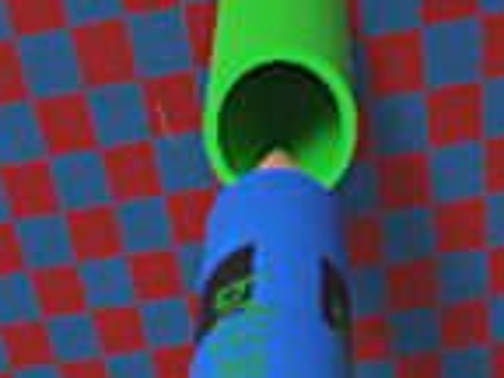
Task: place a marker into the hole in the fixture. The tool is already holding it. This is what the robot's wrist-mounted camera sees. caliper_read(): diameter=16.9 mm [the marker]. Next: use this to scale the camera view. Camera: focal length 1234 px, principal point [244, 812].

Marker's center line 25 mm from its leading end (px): [276, 236]
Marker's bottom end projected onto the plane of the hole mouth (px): [279, 132]
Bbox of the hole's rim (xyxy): [216, 60, 342, 195]
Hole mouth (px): [279, 130]
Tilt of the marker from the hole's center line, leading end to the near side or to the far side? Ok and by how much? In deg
0.0°
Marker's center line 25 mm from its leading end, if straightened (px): [276, 236]
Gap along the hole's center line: 7.4 mm
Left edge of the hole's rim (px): [216, 129]
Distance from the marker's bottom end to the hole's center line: 0.2 mm
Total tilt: 0.0°
